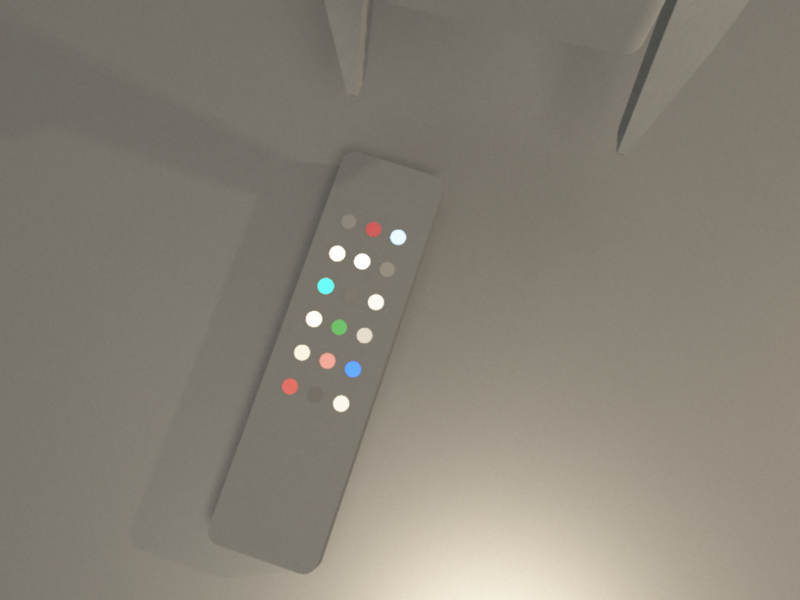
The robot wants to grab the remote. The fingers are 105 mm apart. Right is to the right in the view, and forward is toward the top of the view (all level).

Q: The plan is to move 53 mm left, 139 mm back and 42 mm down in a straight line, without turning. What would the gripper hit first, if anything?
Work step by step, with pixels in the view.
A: Path of the gripper's tip: (487, 114) to (358, 469)
Height above the table: 77 mm to 35 mm
Nothing is in the way.
Answer: Nothing
